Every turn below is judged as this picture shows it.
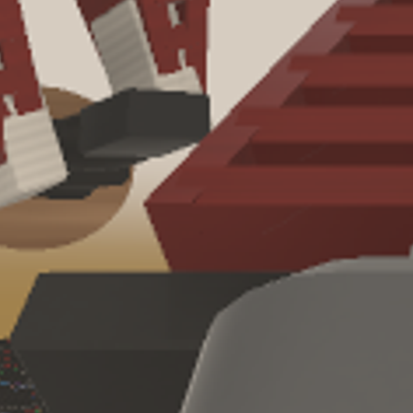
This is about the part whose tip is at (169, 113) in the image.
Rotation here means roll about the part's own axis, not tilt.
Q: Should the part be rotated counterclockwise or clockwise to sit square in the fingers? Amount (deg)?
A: counterclockwise, 19°
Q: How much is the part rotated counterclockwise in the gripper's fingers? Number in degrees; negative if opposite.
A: -19
